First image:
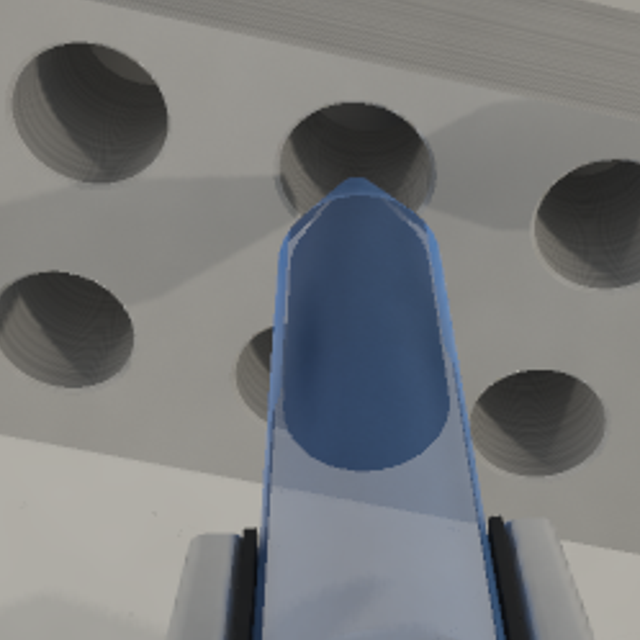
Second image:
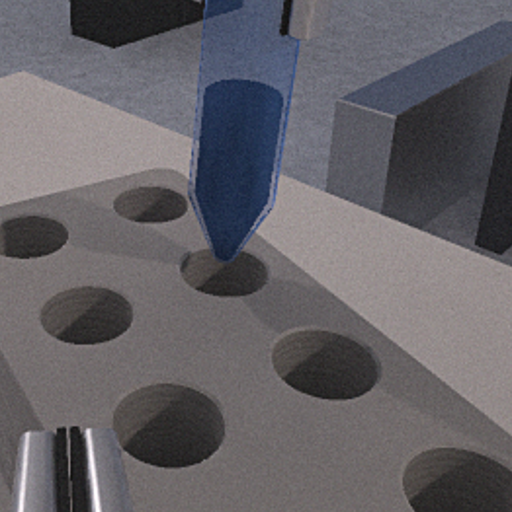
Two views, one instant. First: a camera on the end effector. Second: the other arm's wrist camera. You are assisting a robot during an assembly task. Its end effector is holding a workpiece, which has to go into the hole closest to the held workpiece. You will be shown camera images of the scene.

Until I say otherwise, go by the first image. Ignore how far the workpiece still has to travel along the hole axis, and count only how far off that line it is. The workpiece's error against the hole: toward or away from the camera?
Away
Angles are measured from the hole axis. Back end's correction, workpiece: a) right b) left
b
